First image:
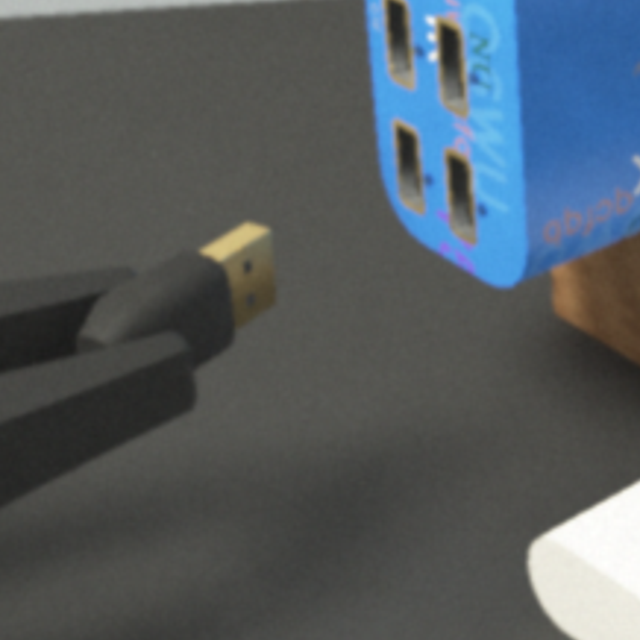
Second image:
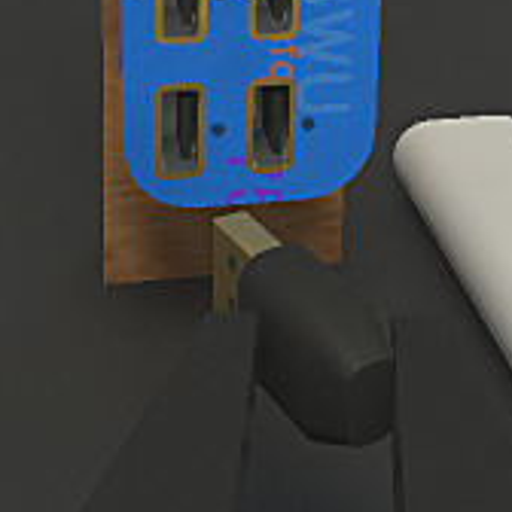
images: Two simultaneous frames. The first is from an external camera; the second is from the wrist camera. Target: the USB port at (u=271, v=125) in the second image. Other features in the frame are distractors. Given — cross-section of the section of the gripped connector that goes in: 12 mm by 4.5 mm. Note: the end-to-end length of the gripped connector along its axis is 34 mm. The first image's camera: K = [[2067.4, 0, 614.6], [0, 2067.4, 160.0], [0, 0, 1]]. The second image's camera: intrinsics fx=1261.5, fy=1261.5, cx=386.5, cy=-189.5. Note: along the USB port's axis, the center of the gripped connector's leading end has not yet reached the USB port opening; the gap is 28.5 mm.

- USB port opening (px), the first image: [460, 196]
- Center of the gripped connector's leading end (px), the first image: [262, 263]
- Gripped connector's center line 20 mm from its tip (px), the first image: [167, 322]
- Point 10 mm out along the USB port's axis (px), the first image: [404, 218]
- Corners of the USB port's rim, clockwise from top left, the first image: [447, 151], [468, 163], [473, 241], [452, 228]
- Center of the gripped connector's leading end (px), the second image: [228, 259]
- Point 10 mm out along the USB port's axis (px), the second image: [281, 156]
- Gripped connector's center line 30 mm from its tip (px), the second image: [353, 383]
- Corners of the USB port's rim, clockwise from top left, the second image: [254, 85], [290, 84], [288, 165], [252, 167]
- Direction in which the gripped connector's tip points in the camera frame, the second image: [-0.54, -0.14, 0.83]
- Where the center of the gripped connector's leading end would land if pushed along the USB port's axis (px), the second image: [207, 156]
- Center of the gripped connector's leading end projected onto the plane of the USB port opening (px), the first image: [426, 200]
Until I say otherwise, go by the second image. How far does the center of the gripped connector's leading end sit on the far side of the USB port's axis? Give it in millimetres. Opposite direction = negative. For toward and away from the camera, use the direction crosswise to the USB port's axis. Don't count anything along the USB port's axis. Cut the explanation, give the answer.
+2
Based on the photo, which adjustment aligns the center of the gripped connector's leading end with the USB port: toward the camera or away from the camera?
Toward
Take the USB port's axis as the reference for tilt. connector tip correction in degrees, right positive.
20
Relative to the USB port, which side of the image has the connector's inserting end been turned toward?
Left
